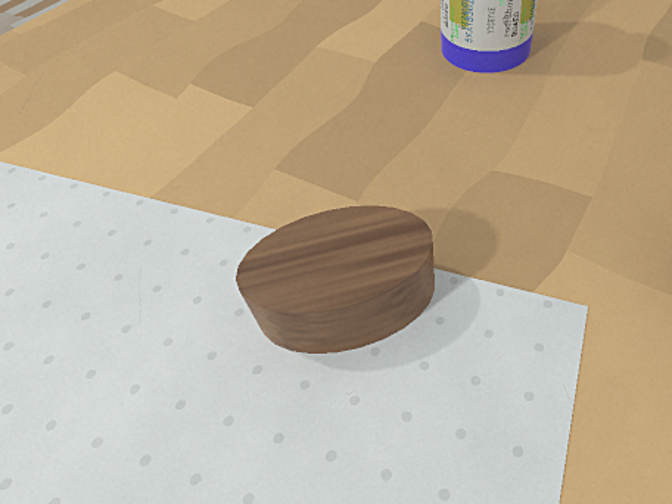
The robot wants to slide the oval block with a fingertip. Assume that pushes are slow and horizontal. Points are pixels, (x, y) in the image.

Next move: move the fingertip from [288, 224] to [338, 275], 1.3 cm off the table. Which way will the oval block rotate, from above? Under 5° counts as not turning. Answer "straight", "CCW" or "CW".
straight
